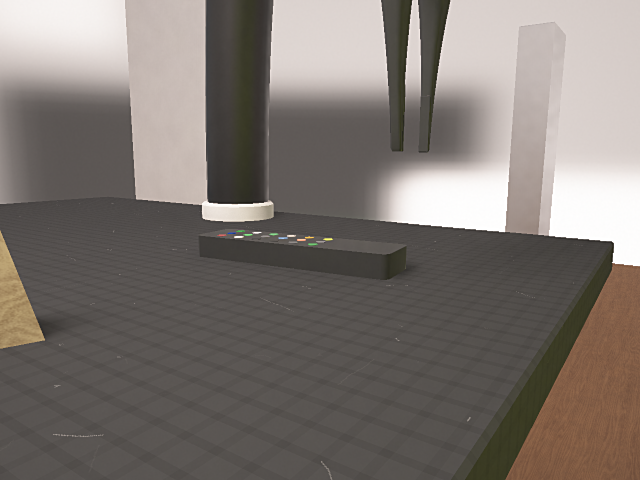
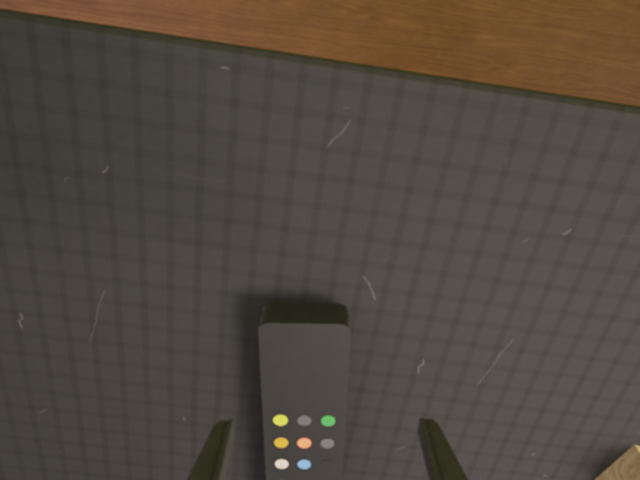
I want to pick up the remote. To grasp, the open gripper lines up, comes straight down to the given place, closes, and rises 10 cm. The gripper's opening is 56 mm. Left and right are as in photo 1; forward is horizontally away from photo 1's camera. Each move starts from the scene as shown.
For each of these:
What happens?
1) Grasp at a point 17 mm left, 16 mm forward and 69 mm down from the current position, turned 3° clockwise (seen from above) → It's held firmly, and lifts cleanly.
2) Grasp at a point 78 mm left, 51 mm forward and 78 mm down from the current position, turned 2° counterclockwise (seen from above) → It's held firmly, and lifts cleanly.
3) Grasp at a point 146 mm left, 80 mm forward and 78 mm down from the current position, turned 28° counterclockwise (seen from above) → It slips out as the fingers close.
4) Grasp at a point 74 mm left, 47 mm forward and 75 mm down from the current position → It's held firmly, and lifts cleanly.
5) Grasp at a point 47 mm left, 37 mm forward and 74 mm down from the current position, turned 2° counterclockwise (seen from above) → It's held firmly, and lifts cleanly.
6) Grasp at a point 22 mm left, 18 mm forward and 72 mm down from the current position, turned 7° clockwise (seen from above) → It's held firmly, and lifts cleanly.
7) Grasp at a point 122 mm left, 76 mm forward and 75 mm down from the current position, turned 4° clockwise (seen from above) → It's held firmly, and lifts cleanly.
